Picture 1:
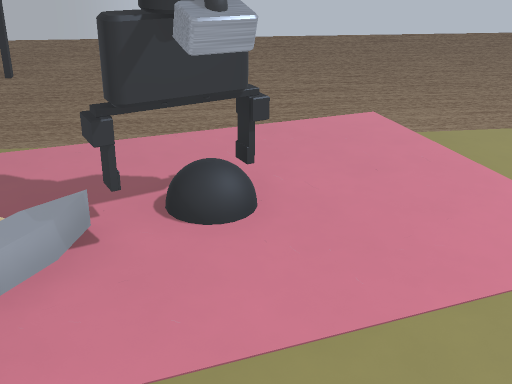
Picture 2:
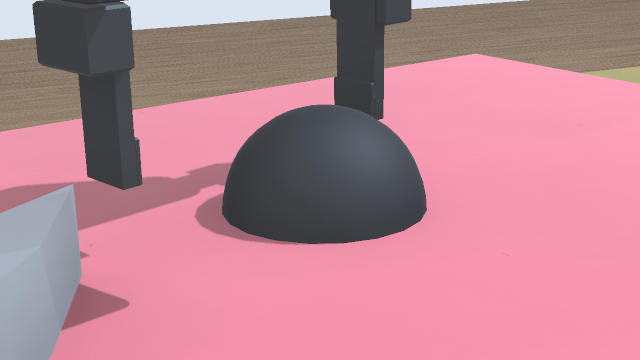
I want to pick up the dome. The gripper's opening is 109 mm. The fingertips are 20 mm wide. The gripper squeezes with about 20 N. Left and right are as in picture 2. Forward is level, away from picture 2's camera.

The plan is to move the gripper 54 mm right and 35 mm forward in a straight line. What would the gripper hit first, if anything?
The dome
